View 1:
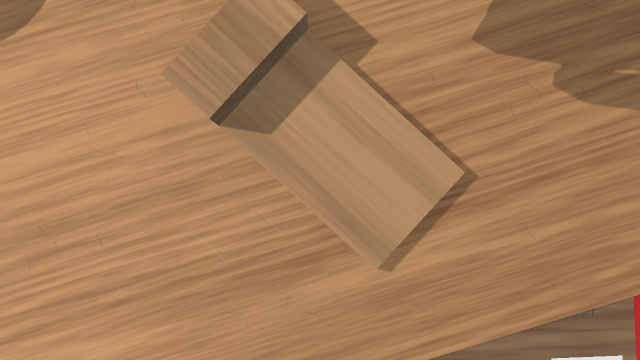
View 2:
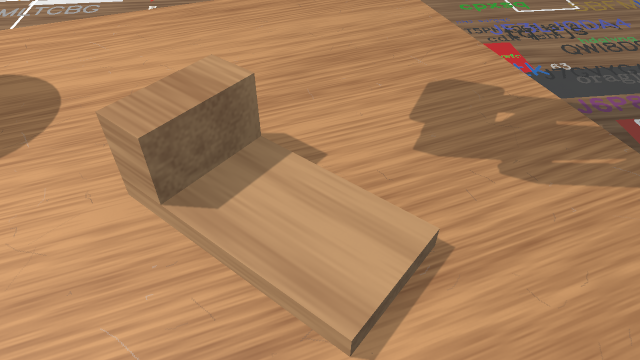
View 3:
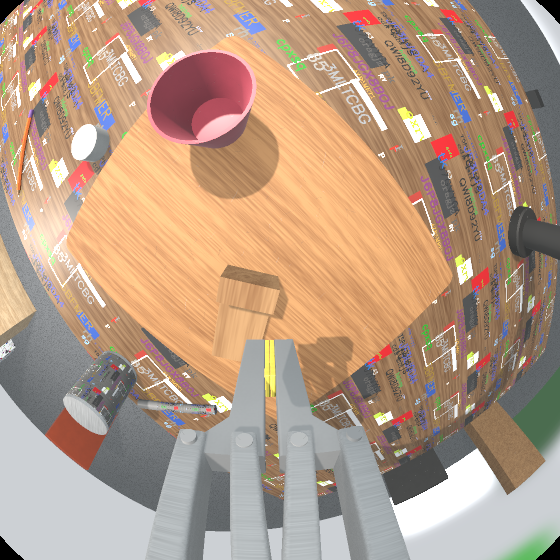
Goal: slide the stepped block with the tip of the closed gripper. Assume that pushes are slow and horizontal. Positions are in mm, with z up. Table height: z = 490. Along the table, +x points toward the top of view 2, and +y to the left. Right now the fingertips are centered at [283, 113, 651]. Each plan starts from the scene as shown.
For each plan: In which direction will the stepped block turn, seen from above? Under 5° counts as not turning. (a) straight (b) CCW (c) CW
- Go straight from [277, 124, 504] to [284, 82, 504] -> c
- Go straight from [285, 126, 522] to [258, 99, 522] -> a
